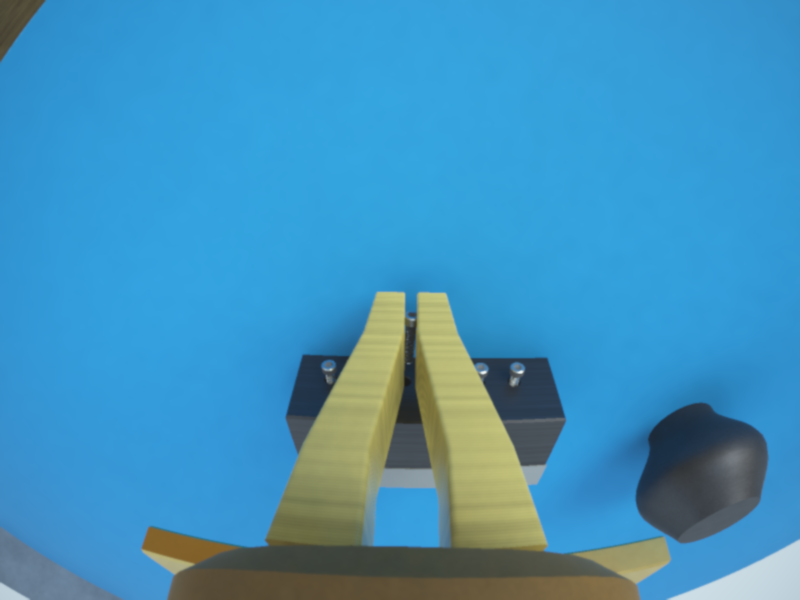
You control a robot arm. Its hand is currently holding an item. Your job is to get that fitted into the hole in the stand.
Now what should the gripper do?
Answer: Swing the item's back end 3.2° to the left and 4.7° nearer to the camera, pivoting on its tip. Move the item 1.0 mm to the left and 2.4 mm further from the camera. Then guide it straight in.
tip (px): (408, 360)
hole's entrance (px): (404, 381)
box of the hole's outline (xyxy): [398, 376, 410, 385]
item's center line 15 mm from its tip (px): (411, 318)
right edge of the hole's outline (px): (410, 381)
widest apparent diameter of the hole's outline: 12 px
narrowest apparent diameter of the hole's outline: 9 px
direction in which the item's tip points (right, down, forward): [-0.06, 0.85, 0.52]
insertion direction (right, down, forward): [0.00, 0.81, 0.59]
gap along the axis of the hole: 11.9 mm
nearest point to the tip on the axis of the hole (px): (404, 354)
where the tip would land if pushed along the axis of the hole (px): (407, 387)
